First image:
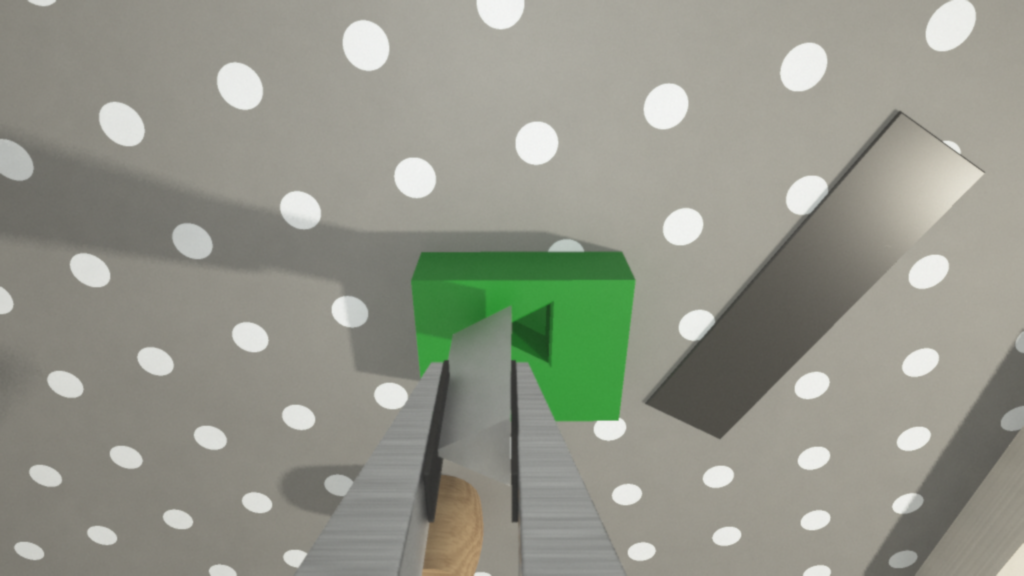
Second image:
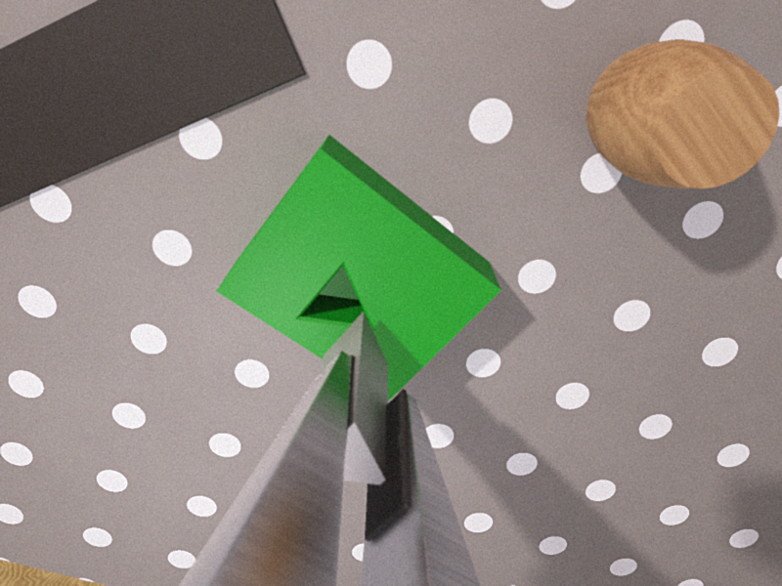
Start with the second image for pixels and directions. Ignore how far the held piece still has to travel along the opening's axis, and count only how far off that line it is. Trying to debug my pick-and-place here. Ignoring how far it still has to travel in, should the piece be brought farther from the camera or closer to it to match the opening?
Closer

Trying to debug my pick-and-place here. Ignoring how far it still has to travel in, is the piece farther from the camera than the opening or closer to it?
Farther

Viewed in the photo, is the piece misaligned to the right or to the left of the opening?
Right

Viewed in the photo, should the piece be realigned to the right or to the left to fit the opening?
Left

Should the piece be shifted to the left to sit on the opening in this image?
Yes
